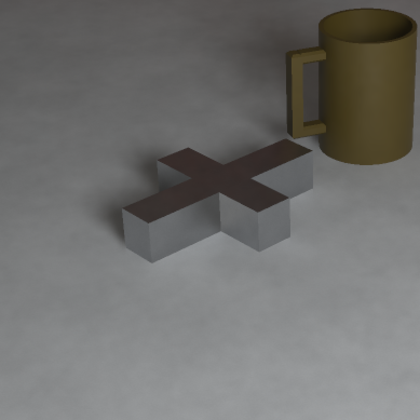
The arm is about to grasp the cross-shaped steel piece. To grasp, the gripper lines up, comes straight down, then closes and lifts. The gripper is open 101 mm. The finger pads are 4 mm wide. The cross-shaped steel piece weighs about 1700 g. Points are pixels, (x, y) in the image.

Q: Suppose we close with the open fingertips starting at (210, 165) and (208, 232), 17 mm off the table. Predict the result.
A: It's held firmly, and lifts cleanly.
